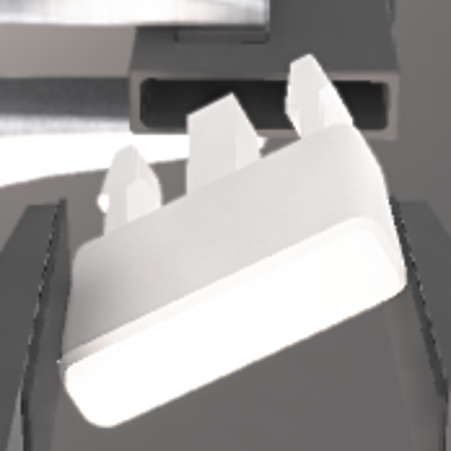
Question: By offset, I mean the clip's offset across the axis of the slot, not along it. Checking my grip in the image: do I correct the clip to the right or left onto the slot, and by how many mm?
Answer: Right, 5.7 mm
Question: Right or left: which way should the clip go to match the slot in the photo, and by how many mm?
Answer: Right, 5.7 mm
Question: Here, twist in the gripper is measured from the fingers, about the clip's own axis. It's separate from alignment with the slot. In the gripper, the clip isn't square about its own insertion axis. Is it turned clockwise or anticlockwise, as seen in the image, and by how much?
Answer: anticlockwise, 28°
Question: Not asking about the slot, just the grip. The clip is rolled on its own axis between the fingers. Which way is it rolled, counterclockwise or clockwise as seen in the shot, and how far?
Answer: Counterclockwise, 28°
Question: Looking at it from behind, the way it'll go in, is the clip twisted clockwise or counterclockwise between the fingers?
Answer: counterclockwise
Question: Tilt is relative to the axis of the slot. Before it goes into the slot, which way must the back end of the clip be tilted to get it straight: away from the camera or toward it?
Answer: The back end must be tilted 4° away from the camera.
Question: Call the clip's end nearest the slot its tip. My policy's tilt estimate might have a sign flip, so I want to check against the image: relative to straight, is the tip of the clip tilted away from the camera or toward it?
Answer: The tip is tilted away from the camera.
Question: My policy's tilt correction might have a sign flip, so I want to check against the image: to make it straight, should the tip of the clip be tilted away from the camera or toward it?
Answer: The tip should be tilted toward the camera.
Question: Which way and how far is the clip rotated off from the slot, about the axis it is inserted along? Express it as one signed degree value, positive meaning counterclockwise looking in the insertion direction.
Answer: +28°
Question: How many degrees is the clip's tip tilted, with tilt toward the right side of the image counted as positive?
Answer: -2°
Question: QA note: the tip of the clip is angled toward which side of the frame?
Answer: Left
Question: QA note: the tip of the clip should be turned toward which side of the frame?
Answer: Right
